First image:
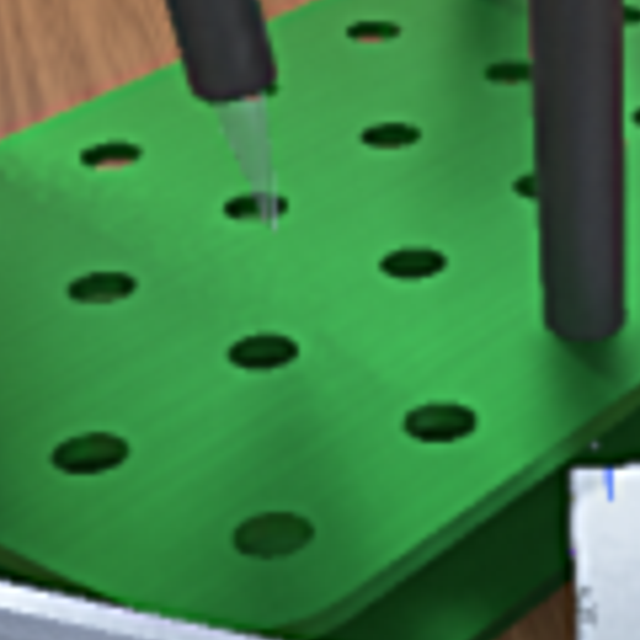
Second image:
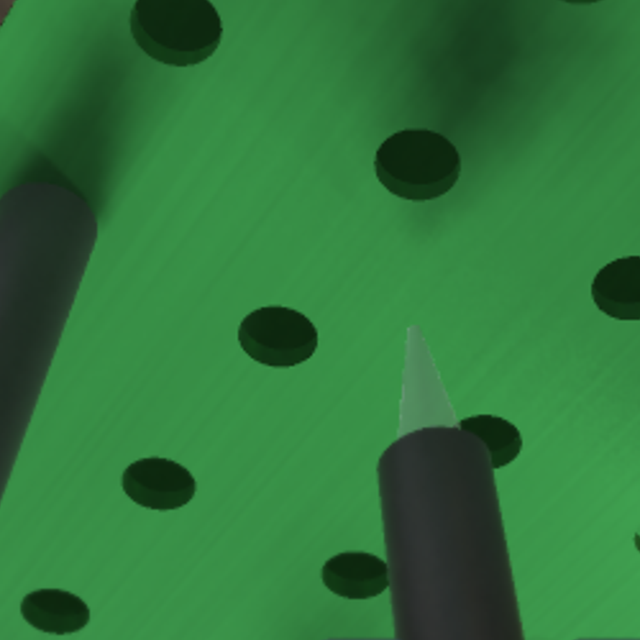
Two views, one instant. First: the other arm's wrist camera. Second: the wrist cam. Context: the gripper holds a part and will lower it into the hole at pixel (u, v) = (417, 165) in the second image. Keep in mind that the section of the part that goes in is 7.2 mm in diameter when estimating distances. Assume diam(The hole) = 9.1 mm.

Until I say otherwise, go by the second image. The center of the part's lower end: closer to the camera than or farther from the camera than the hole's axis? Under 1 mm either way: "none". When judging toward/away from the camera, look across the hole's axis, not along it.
farther
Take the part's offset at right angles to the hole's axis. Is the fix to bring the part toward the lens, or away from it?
Toward the lens, 14.8 mm.
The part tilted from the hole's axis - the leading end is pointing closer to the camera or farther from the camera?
closer
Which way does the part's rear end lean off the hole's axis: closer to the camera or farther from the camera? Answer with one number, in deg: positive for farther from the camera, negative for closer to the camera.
4
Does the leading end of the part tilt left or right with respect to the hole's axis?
left
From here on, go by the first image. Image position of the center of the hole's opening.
x=263, y=351
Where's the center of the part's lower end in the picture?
x=273, y=229
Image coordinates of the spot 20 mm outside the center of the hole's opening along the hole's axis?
x=240, y=201
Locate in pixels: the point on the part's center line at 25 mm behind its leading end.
x=220, y=30
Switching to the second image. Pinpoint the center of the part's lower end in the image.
x=414, y=329
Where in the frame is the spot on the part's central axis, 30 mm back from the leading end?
x=448, y=561
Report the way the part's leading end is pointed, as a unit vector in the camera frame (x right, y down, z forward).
[-0.14, -0.62, 0.77]
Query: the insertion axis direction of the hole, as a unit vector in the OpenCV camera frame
[0.00, -0.56, 0.83]
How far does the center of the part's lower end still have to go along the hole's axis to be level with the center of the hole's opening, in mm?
9.2 mm
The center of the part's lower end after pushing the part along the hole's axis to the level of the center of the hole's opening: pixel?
x=417, y=276
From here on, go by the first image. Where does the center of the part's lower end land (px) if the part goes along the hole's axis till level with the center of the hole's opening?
x=282, y=294
